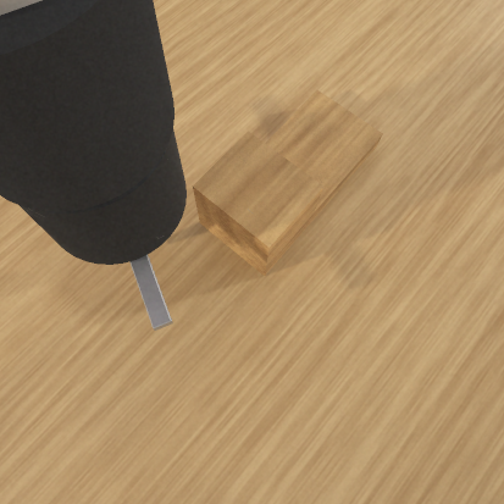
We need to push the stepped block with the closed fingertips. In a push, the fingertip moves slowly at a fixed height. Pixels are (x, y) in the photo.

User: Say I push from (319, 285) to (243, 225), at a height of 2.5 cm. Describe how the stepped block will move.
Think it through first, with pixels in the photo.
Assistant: In the photo, it goes mostly left.
The center of mass is at (278, 186).
The push's line passes below the center of mass.
Pushing left, below the center of mass, turns it clockwise.
Answer: It slides, and turns clockwise by about 25° (seen from above).
